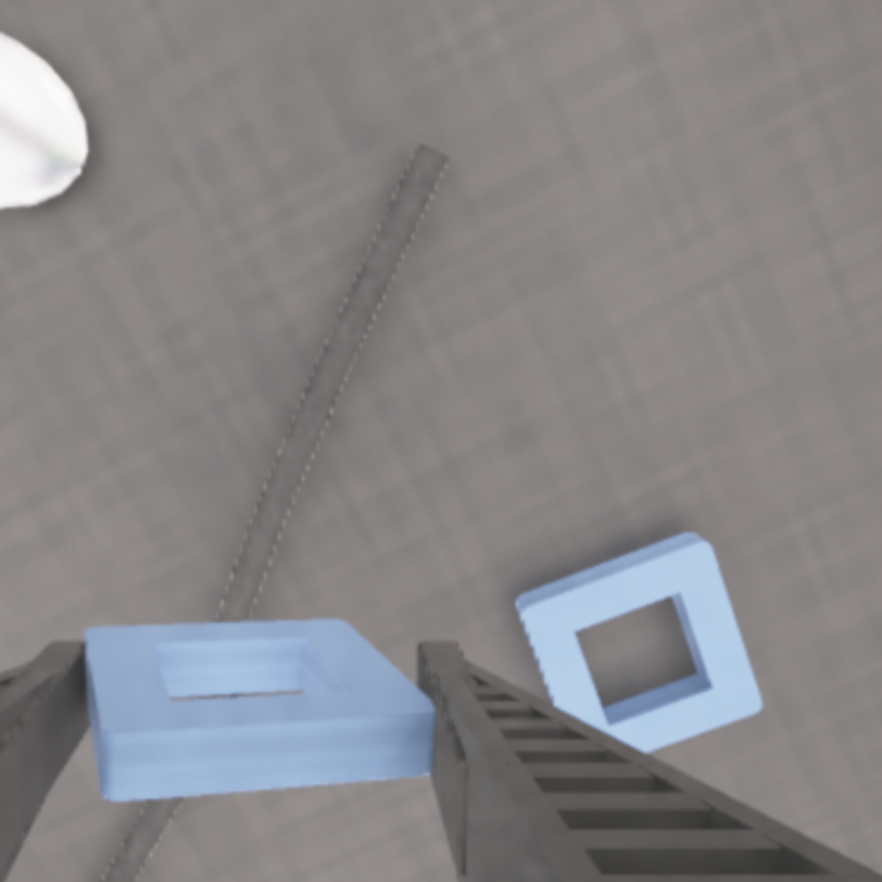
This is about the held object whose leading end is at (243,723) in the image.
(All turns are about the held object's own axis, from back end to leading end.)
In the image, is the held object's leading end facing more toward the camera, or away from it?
away
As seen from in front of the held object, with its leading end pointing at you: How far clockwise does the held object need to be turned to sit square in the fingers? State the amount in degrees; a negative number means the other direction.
-16.3
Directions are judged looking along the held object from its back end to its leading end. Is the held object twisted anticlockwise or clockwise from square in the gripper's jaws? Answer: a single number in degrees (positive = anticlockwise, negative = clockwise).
16.3
